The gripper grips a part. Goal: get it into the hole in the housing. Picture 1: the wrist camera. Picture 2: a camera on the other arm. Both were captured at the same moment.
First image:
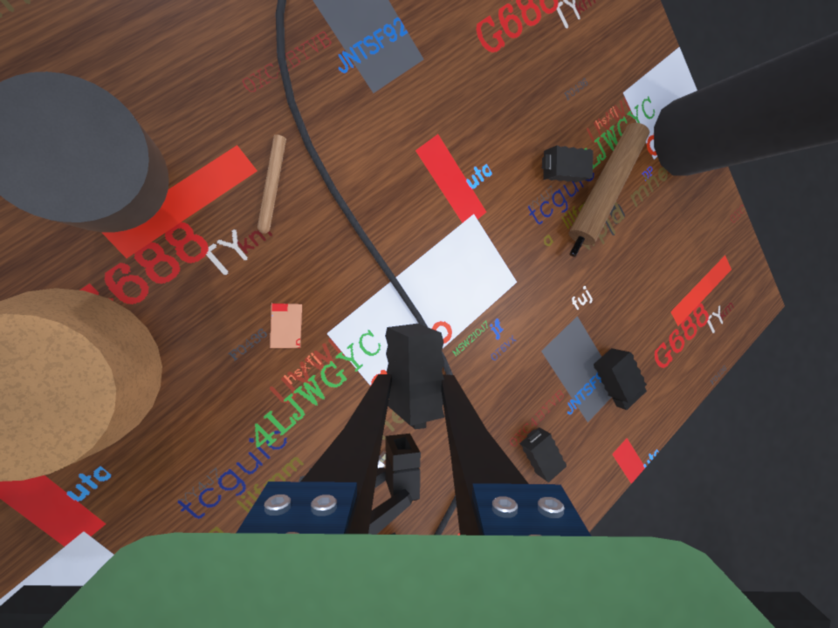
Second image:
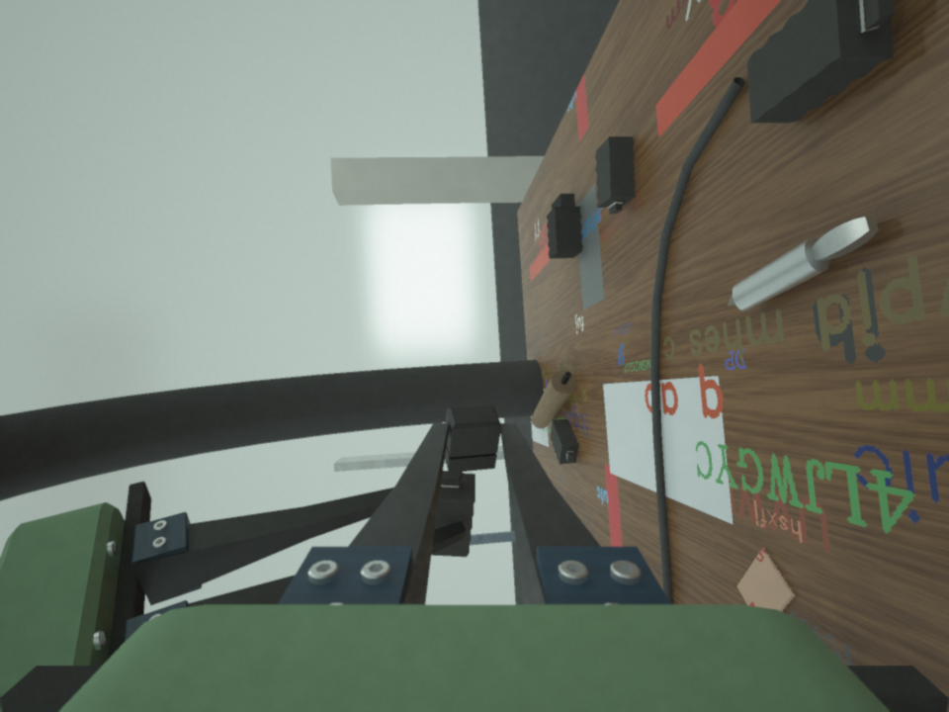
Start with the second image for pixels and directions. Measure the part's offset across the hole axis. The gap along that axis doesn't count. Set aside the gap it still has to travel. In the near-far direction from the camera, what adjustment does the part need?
Move it nearer the camera.

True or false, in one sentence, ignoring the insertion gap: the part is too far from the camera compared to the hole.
True, it is too far from the camera.

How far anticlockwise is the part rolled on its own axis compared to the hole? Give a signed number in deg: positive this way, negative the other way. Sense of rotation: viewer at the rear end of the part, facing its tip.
+12

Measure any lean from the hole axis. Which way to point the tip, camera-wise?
Toward the camera.

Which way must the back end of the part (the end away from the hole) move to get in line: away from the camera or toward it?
Away from the camera
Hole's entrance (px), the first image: (402, 443)
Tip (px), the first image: (415, 424)
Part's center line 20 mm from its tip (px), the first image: (414, 381)
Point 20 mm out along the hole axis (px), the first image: (402, 402)
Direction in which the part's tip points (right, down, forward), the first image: [0.02, 0.98, 0.18]
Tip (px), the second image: (449, 474)
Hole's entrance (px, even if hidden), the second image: (468, 460)
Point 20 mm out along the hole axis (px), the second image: (465, 494)
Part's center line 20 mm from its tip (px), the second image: (446, 507)
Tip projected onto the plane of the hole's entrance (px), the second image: (451, 454)
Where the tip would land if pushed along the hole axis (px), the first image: (415, 449)

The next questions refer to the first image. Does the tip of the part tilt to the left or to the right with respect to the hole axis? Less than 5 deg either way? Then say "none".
none

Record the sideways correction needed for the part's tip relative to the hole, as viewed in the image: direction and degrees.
Left, 2°
